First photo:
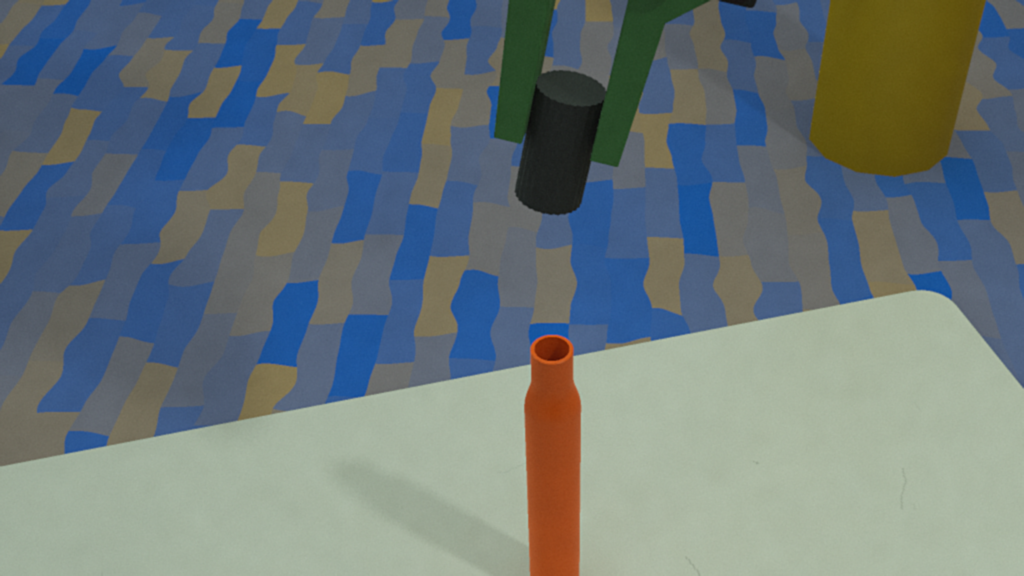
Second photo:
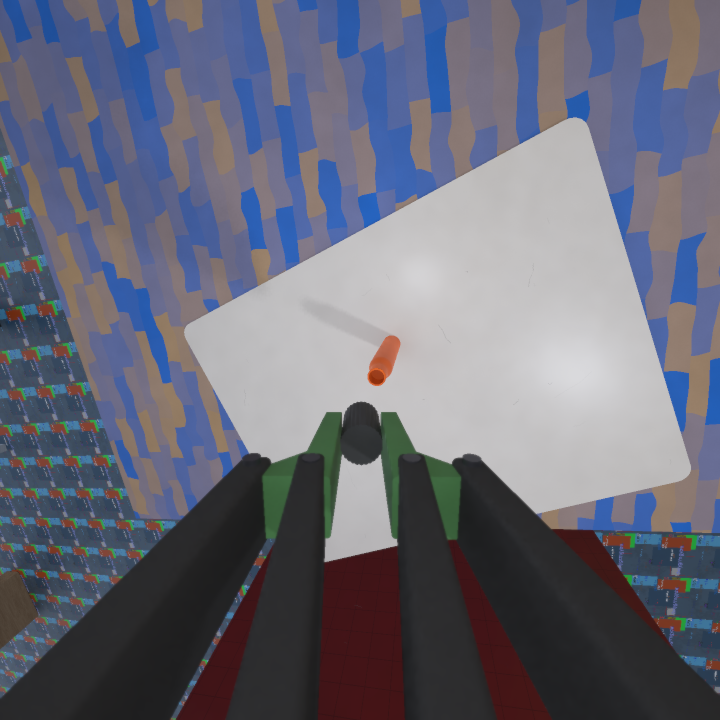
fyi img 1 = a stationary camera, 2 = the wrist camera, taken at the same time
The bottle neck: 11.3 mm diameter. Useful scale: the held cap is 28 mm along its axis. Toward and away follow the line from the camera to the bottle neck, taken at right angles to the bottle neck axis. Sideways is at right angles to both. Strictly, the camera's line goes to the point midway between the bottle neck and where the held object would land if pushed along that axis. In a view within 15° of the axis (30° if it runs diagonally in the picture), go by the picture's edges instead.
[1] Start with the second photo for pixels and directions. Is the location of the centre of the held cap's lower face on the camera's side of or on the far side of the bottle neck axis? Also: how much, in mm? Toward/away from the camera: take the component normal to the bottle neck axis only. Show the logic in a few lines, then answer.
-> The second photo: leading end at [361, 418], bottle neck at [376, 377]
The first photo: leading end at [548, 195], bottle neck at [551, 348]
Let g be the gap along the axis, d the offset away from the second photo's camera, and s the offset to the right in the second photo
s ≈ 1.4 mm
In the second photo it looks 19.5 mm out along the axis: 0.32 g + 0.95 d - 0.01 s = 19.5
In the first photo it looks 35.2 mm out along the axis: 0.73 g - 0.58 d - 0.37 s = 35.2
Solving: g = 51.5 mm, d = 3.2 mm
Answer: 3.2 mm to the far side
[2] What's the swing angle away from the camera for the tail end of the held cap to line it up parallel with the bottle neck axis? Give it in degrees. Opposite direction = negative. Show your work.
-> Leading end at [361, 418]
20 mm back along its center line: [361, 436]
If it were straight, that would be at [352, 439]
The difference has a component of 6.5 px towards the camera
At about 2.29 px/mm, that's 6.5 / 2.29 = 2.8 mm
Its tail end leans asin(2.8 / 20) = 8° that way, so its leading end points away from the camera
Answer: 8
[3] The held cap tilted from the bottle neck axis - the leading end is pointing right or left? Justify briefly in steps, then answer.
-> Leading end at [361, 418]
20 mm back along its center line: [361, 436]
If it were straight, that would be at [352, 439]
The difference has a component of 7.0 px right
At about 2.59 px/mm, that's 7.0 / 2.59 = 2.7 mm
Its tail end leans asin(2.7 / 20) = 8° that way, so its leading end points left
Answer: left
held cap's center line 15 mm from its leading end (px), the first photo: [560, 139]
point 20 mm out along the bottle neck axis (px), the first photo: [551, 290]
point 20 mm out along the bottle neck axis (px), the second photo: [371, 388]
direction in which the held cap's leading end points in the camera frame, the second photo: [0.01, -0.18, 0.98]
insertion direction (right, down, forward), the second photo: [0.19, -0.26, 0.95]
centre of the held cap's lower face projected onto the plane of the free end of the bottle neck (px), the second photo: [376, 382]
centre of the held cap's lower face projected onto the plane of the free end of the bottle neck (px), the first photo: [550, 357]
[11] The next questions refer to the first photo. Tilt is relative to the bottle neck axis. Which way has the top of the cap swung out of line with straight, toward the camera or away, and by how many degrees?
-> Away from the camera, 3°
